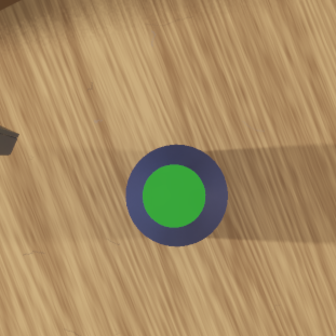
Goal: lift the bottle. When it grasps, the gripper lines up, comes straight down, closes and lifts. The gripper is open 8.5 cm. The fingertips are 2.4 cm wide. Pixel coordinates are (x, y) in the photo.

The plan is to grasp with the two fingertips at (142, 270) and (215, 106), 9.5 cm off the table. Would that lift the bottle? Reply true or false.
true
